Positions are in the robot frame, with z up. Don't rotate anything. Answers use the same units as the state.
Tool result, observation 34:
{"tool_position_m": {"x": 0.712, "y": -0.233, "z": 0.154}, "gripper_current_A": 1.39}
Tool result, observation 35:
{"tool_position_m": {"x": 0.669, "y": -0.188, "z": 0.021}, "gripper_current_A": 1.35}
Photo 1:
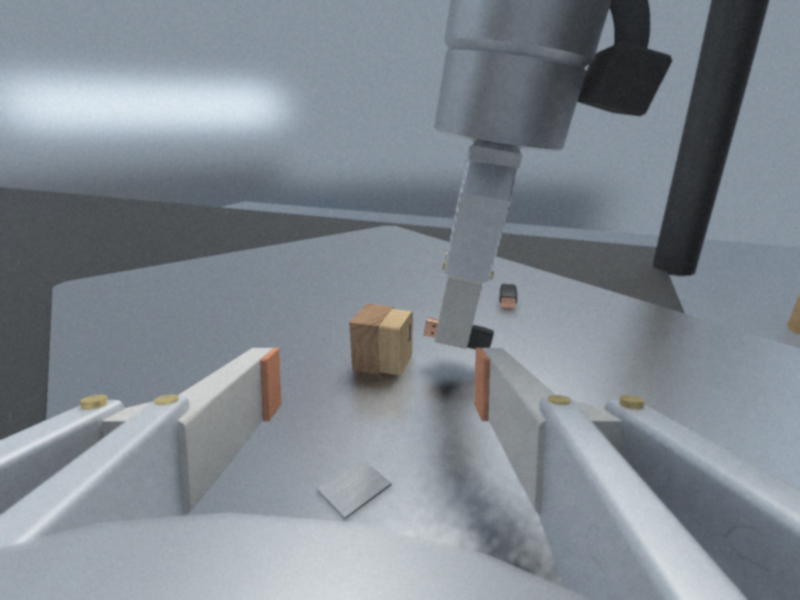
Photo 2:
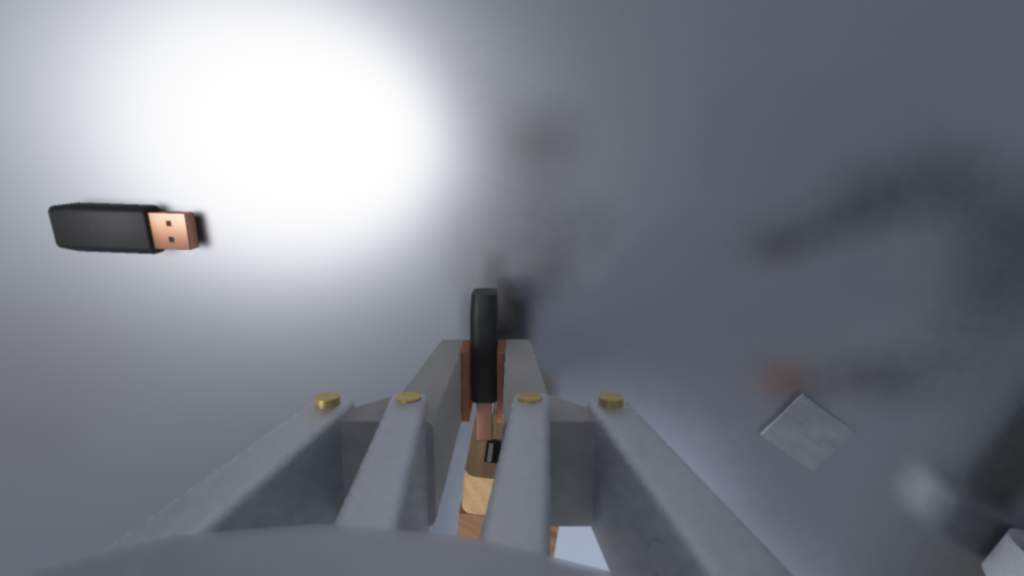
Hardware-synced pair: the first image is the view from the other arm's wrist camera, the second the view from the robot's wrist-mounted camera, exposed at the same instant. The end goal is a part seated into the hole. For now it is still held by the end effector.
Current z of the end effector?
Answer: 0.021
